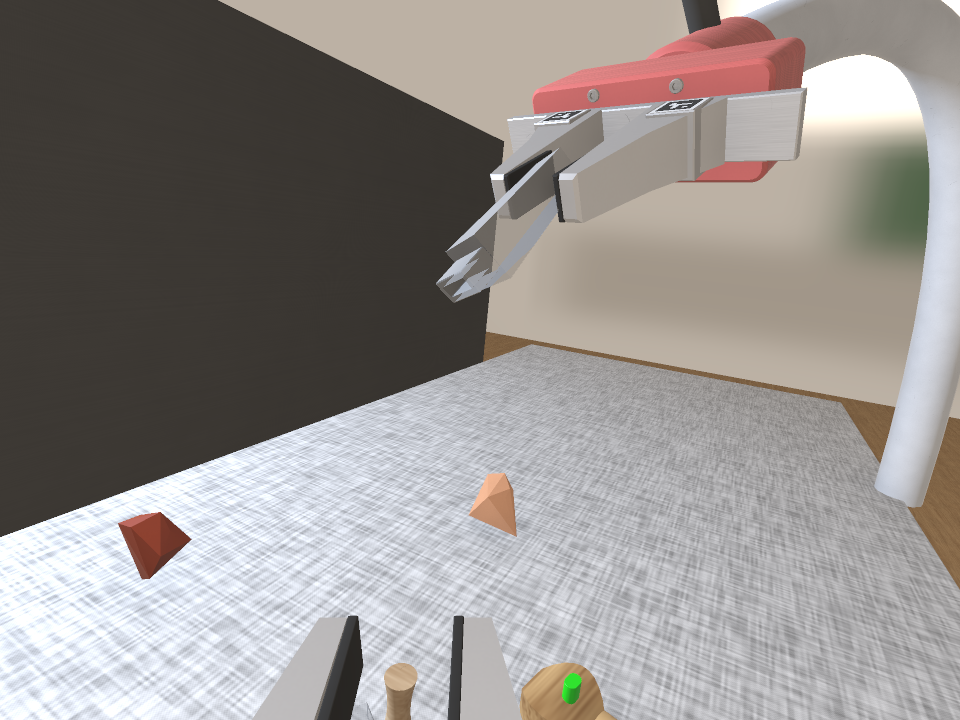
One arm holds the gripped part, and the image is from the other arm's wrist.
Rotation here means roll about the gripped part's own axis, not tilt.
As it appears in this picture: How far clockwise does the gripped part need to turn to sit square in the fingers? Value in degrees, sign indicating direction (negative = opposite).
26.5
